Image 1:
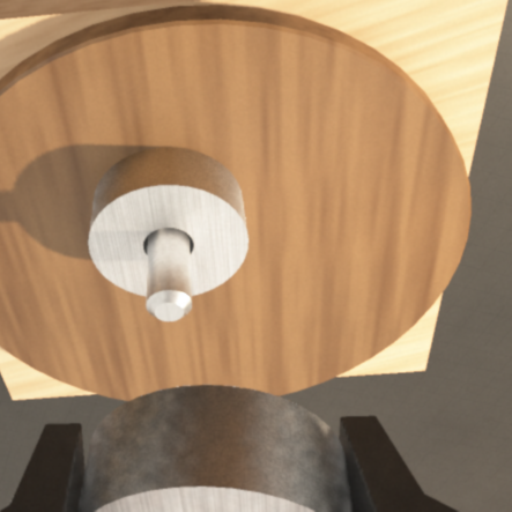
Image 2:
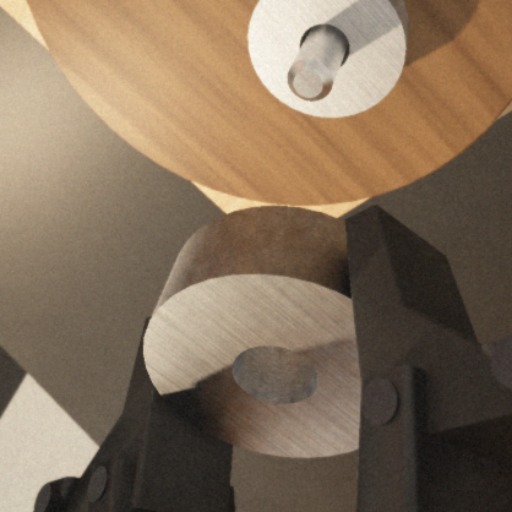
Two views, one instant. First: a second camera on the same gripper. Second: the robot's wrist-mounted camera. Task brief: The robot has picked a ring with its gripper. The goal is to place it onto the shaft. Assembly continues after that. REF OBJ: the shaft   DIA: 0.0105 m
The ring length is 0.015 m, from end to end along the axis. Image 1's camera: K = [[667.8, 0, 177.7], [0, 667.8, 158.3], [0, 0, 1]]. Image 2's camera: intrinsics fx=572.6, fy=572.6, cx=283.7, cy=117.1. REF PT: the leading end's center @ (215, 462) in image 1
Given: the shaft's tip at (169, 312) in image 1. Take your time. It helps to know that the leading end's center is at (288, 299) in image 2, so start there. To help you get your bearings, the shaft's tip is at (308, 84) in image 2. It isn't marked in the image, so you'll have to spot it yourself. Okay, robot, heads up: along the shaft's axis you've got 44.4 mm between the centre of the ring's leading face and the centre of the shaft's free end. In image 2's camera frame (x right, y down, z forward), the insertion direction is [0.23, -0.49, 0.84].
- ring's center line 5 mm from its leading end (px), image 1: (214, 493)
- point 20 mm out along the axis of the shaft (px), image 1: (169, 390)
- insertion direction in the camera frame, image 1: [-0.02, -0.62, 0.79]
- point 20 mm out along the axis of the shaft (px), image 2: (287, 130)
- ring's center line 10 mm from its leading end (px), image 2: (279, 347)
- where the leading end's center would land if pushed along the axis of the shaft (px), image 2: (331, 156)
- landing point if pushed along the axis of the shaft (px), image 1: (202, 256)

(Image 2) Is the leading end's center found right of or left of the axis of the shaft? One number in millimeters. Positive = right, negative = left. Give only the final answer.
11

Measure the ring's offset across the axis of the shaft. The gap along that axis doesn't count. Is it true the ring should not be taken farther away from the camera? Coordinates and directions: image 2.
Yes

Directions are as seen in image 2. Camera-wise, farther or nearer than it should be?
Farther

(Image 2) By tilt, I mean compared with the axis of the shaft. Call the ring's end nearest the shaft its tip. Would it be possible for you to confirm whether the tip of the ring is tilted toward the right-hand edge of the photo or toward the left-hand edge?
It is tilted toward the left-hand edge.

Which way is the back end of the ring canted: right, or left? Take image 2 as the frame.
It's canted right.

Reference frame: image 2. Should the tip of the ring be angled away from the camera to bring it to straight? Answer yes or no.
no
